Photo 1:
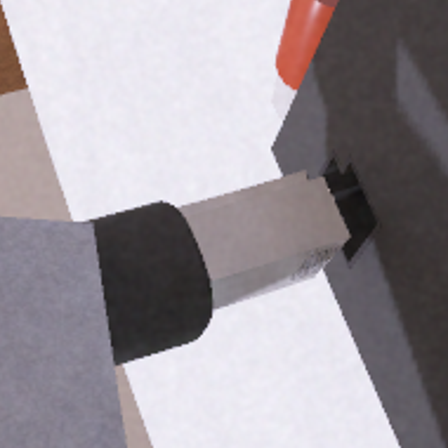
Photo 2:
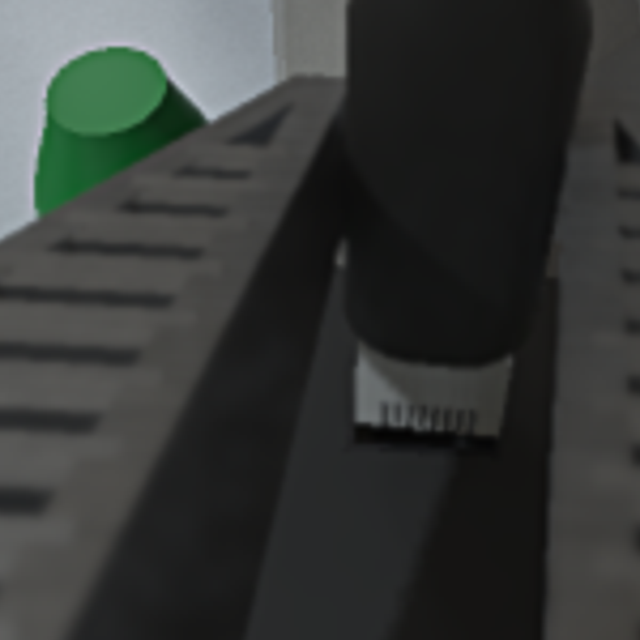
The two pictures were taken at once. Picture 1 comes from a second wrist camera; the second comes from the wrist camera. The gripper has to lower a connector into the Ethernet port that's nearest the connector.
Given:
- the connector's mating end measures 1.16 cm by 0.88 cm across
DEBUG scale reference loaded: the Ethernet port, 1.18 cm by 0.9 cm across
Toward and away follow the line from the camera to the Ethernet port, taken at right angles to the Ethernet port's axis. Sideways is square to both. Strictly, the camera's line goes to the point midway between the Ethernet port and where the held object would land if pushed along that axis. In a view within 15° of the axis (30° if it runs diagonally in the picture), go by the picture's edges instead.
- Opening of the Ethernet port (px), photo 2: (427, 410)
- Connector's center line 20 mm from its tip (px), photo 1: (133, 284)
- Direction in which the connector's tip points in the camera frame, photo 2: [-0.10, 0.69, 0.72]

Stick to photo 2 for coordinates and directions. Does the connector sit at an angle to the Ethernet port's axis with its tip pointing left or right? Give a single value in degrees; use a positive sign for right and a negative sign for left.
-5

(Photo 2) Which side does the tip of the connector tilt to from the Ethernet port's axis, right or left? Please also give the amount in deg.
Left, 5°

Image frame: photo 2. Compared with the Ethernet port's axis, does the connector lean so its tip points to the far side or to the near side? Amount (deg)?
Far side, 1°
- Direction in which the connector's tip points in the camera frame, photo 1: [0.90, -0.17, 0.39]
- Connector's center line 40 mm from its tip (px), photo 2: (464, 70)

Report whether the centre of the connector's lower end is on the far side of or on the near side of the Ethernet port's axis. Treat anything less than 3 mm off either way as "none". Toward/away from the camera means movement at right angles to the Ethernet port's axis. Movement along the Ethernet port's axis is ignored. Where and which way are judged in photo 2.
none

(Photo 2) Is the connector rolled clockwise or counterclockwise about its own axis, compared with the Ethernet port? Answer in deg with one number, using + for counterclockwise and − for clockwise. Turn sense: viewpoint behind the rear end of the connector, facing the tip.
0
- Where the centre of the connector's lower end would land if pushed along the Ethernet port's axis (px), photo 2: (432, 416)
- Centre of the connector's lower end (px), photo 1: (320, 228)
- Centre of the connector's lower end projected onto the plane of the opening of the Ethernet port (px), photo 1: (353, 217)
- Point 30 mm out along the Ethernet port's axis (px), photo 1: (64, 304)
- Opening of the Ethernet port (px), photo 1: (349, 214)
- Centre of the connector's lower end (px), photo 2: (431, 394)
